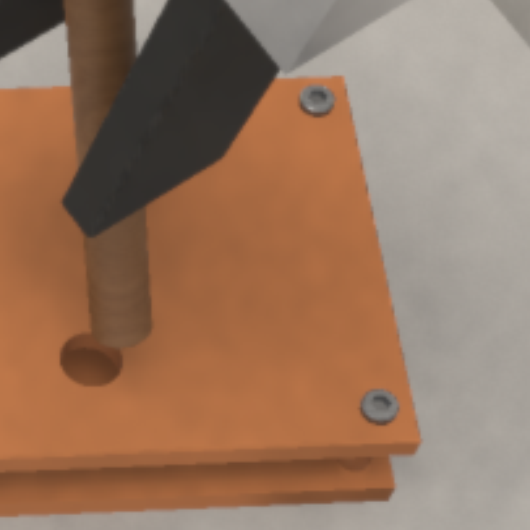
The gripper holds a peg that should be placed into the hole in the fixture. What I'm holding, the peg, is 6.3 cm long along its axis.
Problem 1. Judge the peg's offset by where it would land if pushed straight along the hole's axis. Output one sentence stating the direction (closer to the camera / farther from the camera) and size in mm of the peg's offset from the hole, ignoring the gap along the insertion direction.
The peg is 3 mm closer to the camera.
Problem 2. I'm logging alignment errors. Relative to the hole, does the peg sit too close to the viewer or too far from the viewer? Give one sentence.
It sits too close to the viewer.
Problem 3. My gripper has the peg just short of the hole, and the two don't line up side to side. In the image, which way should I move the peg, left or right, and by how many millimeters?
Left, 3 mm
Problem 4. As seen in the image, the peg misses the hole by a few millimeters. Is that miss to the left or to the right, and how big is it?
To the right, 3 mm
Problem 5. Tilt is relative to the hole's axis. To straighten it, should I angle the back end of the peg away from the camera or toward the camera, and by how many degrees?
Toward the camera, 14 degrees
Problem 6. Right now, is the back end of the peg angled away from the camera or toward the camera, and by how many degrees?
Away from the camera, 14 degrees
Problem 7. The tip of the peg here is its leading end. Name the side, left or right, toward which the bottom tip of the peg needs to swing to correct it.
left
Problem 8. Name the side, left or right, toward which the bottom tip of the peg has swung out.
right
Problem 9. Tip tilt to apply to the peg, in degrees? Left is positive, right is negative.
+15°
